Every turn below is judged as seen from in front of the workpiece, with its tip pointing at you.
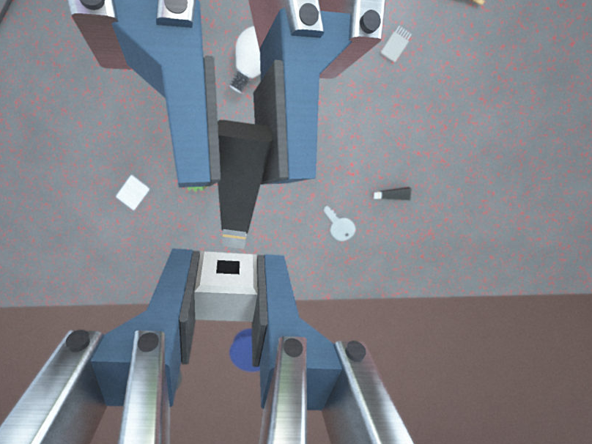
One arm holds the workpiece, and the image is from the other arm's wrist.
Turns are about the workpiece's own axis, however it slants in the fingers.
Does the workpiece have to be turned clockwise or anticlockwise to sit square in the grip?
clockwise
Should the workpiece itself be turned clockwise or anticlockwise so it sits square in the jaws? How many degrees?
17° clockwise
